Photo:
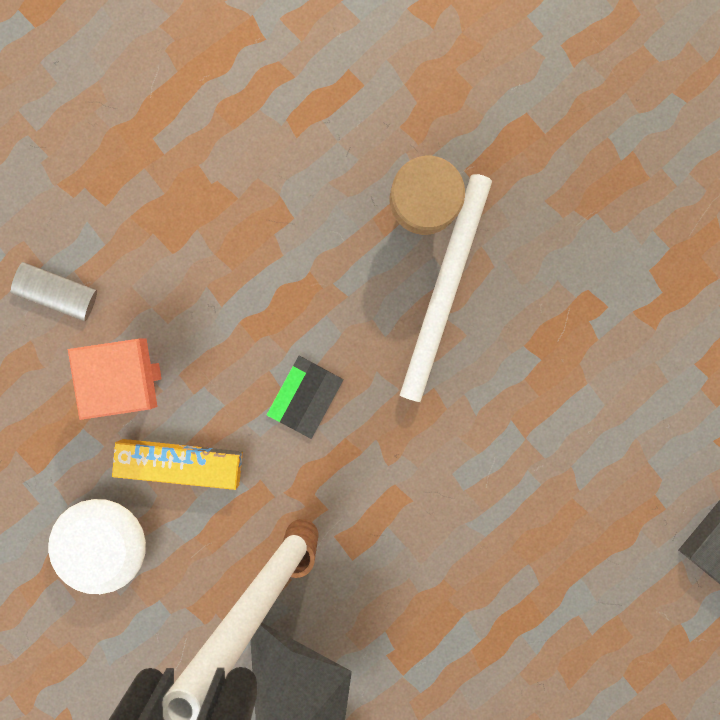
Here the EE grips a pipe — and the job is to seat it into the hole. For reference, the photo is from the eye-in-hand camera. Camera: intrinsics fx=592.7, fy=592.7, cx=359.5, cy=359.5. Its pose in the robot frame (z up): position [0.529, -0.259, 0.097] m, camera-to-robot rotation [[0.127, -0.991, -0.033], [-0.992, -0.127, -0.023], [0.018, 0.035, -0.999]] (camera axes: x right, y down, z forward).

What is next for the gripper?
Swing the pipe's rear end 9° to the right and 3° toward the viewer, pivoting on its tip. Shift the pipe 1.9 mm to the right and 6.5 mm away from the viewer. Then slide it straight in.
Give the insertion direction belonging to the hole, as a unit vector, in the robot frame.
[0.00, 0.00, -1.00]
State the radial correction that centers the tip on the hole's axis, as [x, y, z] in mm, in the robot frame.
[-6.7, -1.1, 0.0]
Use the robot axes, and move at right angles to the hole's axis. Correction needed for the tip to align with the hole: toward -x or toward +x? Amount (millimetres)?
6.7 mm -x
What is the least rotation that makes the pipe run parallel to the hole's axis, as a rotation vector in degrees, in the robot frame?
[9, 2, 0]
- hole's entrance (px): [296, 559]
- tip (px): [294, 547]
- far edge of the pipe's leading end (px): [291, 558]
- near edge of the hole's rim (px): [299, 546]
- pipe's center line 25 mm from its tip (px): [277, 571]
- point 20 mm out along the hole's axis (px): [291, 578]
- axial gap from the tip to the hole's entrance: 4.2 mm
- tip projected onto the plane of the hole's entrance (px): [295, 543]
